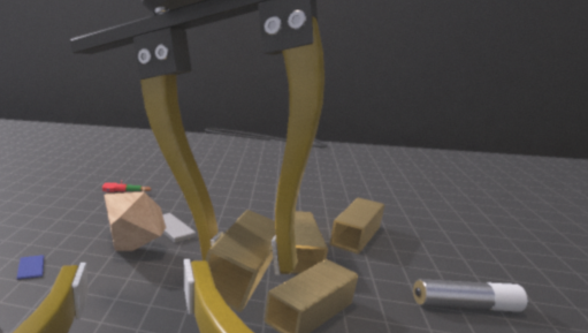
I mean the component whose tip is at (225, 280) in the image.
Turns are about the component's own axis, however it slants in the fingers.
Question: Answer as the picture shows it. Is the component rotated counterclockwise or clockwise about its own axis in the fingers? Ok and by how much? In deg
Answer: 26° clockwise
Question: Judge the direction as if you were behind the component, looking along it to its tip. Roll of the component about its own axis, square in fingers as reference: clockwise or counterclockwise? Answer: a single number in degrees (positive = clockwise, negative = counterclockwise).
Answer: -26
